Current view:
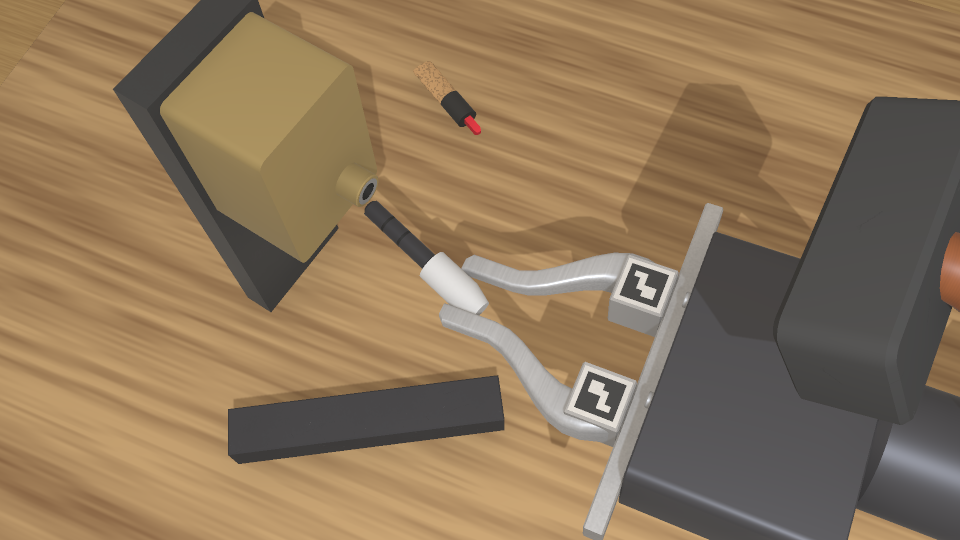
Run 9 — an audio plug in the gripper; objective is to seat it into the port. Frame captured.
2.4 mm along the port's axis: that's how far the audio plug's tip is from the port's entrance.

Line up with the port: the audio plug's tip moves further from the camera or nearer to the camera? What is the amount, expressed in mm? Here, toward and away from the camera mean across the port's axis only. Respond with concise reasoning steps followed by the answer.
Tip at (369, 206), port at (368, 191)
Gap along the axis ≈ 2.4 mm
Pushed straight in, it lands at (363, 202)
Its miss has a component of 1.8 px further from the camera
Scale that way ≈ 1.16 px/mm
Offset = 1.8 / 1.16 = 1.6 mm
Answer: 1.6 mm nearer

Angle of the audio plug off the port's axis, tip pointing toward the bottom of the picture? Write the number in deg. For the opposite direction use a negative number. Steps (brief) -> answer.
Tip at (369, 206)
50 mm back along its center line: (475, 305)
If it were straight, that would be at (493, 278)
The difference has a component of 32.0 px toward the bottom of the picture
At about 3.08 px/mm, that's 32.0 / 3.08 = 10.4 mm
Its back end leans asin(10.4 / 50) = 12° that way, so its tip points toward the top of the picture
Answer: -12

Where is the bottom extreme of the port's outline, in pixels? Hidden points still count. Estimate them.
(363, 199)

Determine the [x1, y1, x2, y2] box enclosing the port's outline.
[362, 182, 373, 200]

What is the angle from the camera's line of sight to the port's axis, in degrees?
67

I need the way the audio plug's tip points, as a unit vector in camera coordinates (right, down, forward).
[-0.72, -0.66, 0.23]

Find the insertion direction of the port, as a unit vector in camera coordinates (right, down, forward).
[-0.84, -0.49, 0.25]
